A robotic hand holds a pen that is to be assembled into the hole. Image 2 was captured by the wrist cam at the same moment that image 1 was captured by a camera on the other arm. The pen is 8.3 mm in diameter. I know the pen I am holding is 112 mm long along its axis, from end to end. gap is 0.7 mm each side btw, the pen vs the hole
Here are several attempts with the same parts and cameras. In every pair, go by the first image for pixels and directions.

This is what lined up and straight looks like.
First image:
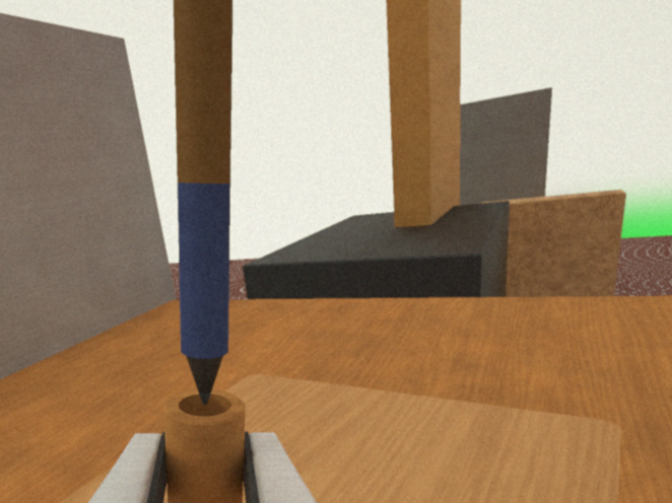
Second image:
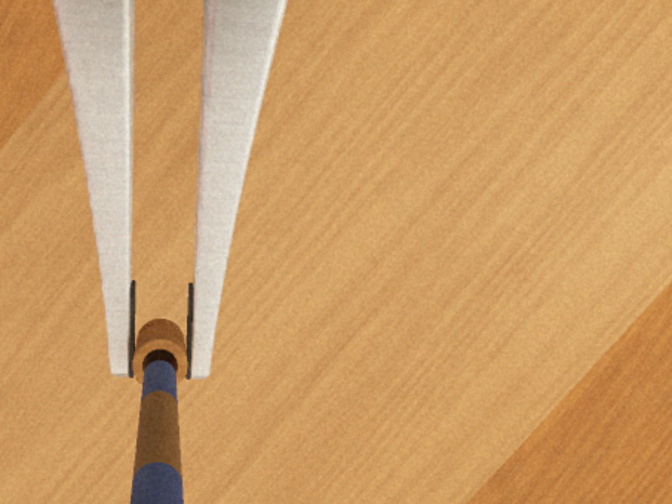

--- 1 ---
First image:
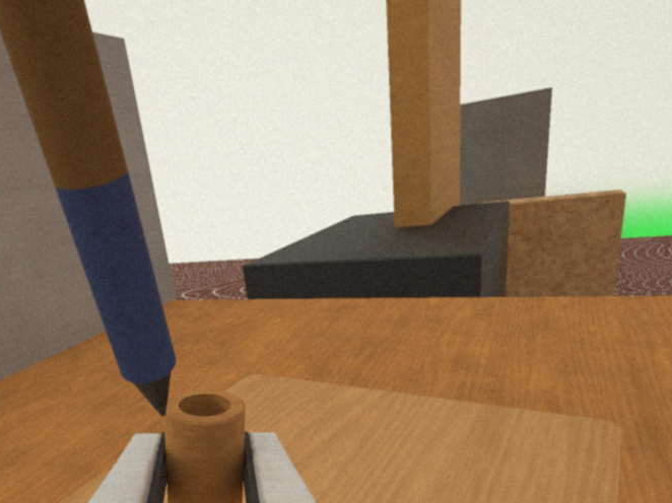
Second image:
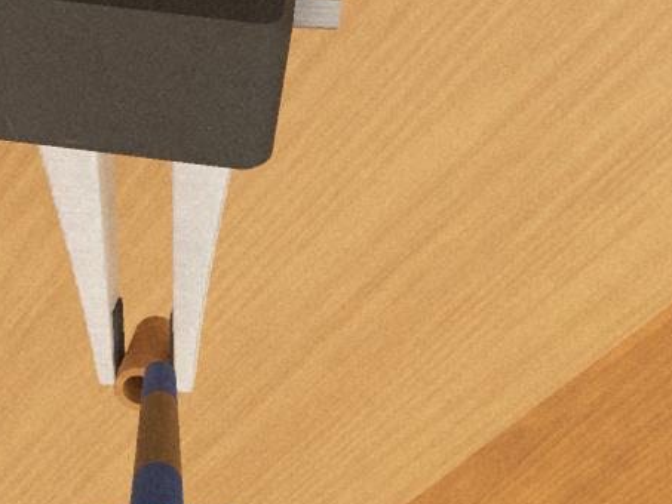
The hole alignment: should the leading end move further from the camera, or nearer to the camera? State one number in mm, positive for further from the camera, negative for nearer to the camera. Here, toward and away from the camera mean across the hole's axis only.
10.0
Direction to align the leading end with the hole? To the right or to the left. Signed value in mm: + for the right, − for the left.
7.1
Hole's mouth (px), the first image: (204, 404)
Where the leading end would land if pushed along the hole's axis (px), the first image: (163, 431)

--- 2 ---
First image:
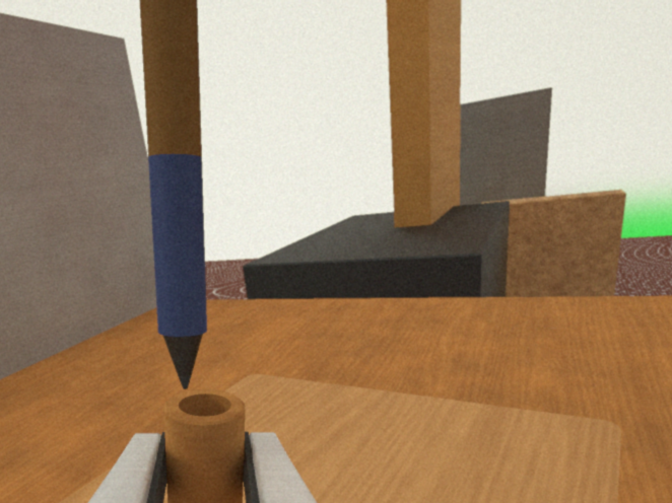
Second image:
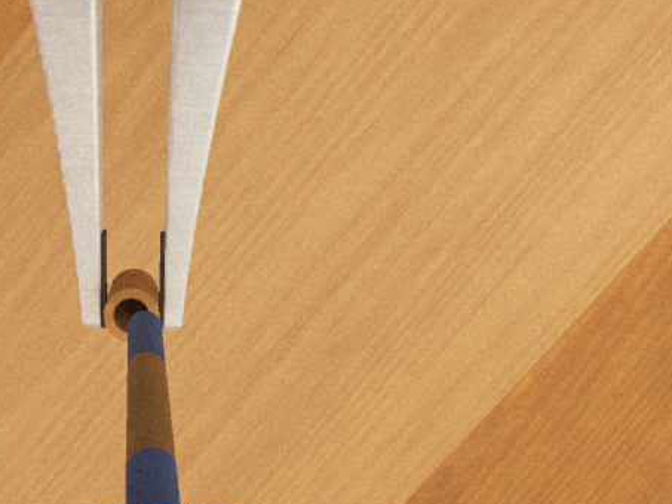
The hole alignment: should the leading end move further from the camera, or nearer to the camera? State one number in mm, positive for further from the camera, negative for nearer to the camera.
1.6
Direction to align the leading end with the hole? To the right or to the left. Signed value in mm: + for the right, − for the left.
3.5
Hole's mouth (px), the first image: (204, 404)
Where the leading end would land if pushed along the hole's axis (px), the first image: (185, 408)

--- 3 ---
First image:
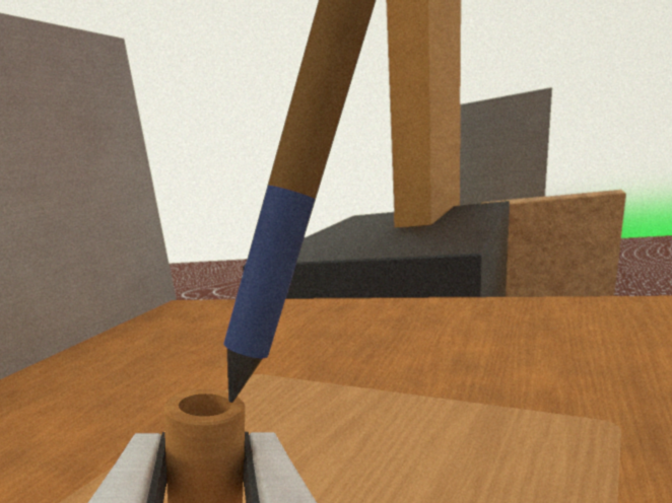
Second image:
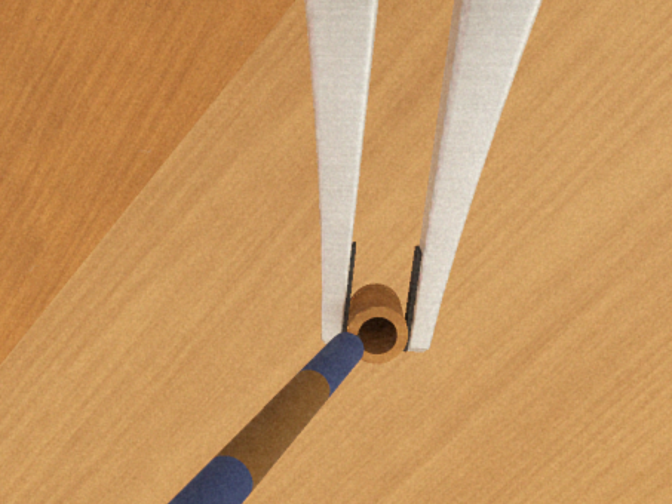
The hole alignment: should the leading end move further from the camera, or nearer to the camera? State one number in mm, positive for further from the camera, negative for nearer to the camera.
-0.6
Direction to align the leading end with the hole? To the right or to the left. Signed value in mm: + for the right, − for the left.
-4.7
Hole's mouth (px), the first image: (204, 404)
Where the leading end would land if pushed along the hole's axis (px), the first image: (230, 403)

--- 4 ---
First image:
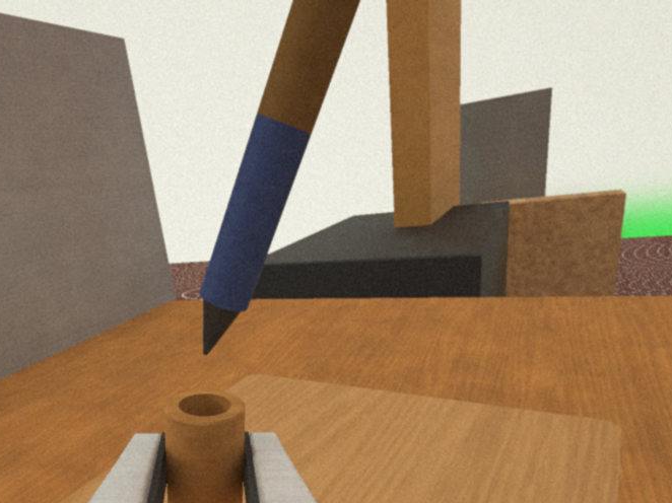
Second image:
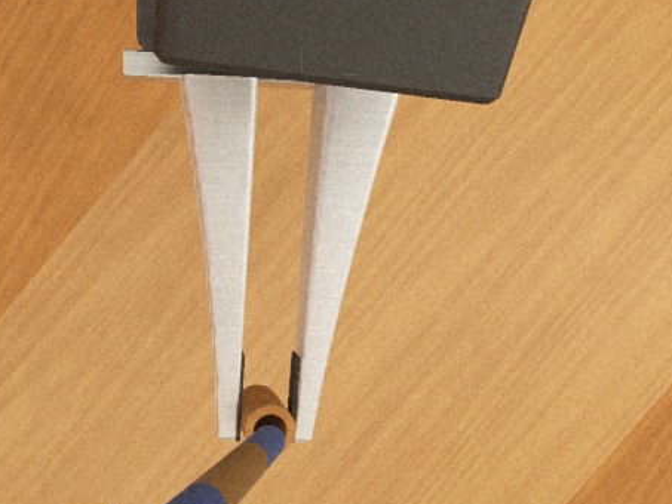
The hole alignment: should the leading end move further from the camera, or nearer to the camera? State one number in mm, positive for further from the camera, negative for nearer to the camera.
1.4
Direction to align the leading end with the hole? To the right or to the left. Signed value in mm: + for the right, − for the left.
-0.1
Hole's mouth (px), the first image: (204, 404)
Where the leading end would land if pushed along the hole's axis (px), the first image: (205, 407)

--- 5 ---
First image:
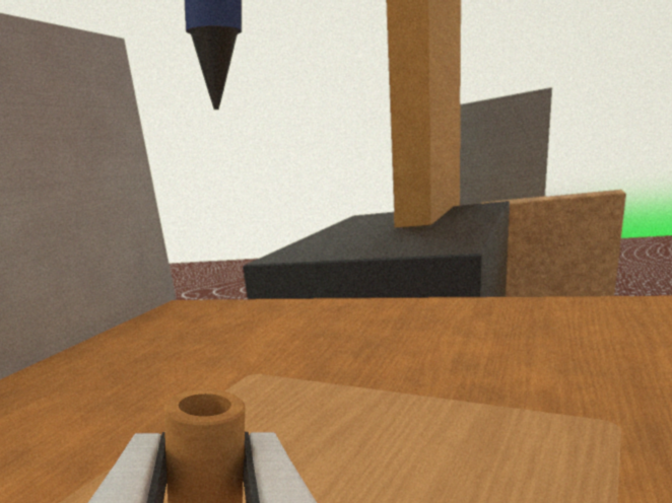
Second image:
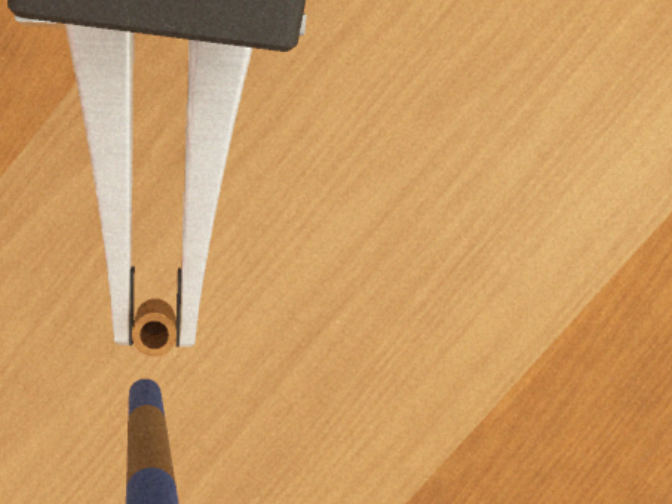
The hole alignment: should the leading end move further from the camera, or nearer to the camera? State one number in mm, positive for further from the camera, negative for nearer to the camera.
-3.8
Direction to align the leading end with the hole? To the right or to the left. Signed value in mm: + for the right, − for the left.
-1.9
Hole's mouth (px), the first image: (204, 404)
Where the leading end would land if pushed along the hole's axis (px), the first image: (215, 395)
